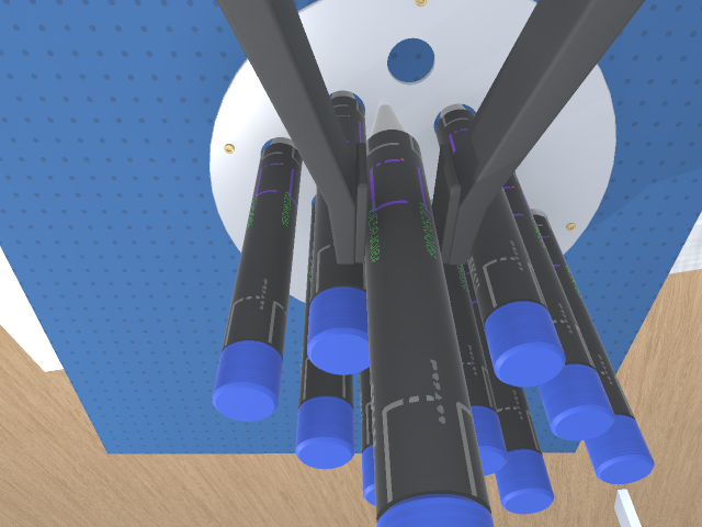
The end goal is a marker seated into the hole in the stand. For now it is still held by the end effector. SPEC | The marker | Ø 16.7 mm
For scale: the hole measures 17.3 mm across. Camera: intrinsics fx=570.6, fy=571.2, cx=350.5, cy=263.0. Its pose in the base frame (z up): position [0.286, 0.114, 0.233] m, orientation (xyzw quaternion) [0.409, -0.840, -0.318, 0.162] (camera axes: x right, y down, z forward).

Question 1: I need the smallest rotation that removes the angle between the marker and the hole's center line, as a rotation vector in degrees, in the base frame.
[0, 0, 0]
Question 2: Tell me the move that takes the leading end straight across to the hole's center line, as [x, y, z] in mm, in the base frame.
[-7.3, -9.0, 0.0]
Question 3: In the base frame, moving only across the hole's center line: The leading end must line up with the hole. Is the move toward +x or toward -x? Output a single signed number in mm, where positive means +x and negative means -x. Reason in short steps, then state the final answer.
Move to the right ≈ 11.2 mm, along [-0.43, -0.90, 0.00]
Move further from the camera ≈ 2.7 mm, along [-0.90, 0.43, 0.00]
x: 11.2 × -0.43 + 2.7 × -0.9 = -7.2 mm
Answer: -7.2
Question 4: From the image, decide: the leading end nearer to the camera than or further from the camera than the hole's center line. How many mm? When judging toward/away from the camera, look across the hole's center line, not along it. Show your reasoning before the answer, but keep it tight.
Leading end at [383, 99], hole at [411, 62]
Gap along the axis ≈ 30.1 mm
Pushed straight in, it lands at [379, 61]
Its miss has a component of 7.4 px nearer to the camera
Scale that way ≈ 2.69 px/mm
Offset = 7.4 / 2.69 = 2.8 mm
Answer: 2.8 mm nearer
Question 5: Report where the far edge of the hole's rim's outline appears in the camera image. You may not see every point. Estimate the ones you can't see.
[414, 84]
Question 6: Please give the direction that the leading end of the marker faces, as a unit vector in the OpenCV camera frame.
[-0.01, -0.67, 0.74]
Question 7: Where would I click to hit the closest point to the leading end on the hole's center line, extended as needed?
[419, 100]
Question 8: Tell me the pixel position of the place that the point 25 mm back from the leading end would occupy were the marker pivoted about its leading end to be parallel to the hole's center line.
[388, 138]
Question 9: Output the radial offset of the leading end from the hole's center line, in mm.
11.6
